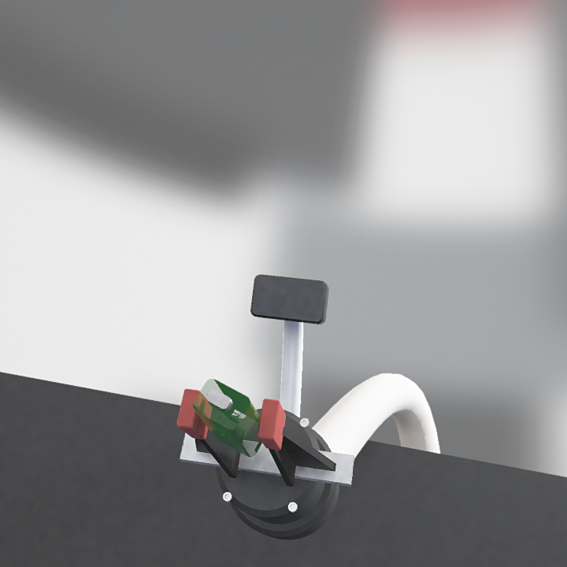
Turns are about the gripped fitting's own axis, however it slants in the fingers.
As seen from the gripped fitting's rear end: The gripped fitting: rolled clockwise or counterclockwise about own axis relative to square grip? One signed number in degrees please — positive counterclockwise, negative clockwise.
20
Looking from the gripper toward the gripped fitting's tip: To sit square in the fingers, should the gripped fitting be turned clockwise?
Yes
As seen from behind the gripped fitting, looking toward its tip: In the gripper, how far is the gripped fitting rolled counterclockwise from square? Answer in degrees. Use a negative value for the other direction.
20
